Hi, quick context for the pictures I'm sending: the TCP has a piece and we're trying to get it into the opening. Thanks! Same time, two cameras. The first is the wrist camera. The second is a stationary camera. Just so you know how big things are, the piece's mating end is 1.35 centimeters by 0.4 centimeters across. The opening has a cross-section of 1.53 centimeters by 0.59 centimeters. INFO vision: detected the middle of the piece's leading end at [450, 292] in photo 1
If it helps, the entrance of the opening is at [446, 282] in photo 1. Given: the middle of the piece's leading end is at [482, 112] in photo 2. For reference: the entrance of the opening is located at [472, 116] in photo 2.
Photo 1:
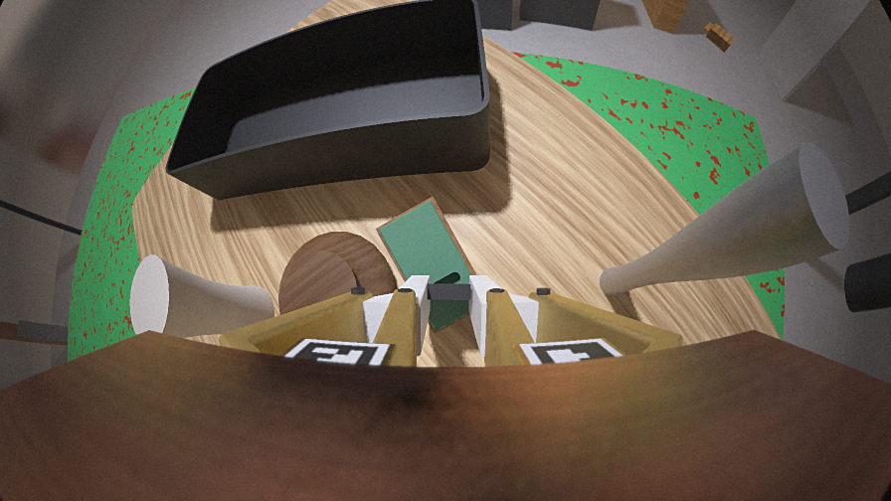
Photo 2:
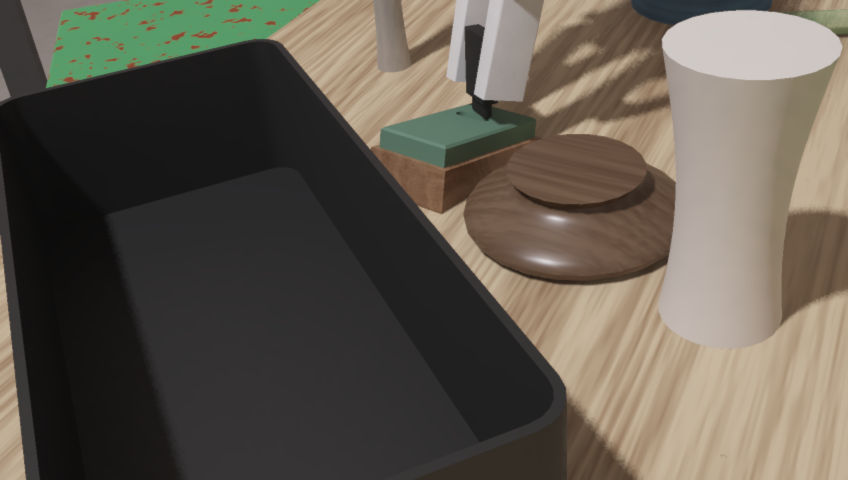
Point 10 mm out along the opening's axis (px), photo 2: [475, 91]

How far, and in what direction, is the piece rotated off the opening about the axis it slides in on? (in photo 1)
29 degrees clockwise

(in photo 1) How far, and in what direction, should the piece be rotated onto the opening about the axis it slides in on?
29 degrees counterclockwise

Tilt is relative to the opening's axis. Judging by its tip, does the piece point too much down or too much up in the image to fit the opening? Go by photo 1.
down

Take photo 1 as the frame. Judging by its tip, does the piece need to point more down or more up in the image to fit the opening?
up

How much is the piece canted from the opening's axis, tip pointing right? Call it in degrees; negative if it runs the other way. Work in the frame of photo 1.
2

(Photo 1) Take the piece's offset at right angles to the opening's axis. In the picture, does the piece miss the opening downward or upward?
It misses downward in the picture.

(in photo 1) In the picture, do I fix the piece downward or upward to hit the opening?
Fix it upward in the picture.
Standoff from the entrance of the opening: 0.6 mm
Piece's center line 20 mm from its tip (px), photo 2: [481, 64]
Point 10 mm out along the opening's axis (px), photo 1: [446, 284]
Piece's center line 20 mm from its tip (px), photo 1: [449, 292]
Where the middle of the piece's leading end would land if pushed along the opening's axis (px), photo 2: [481, 114]
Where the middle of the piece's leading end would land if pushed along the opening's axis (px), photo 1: [450, 292]
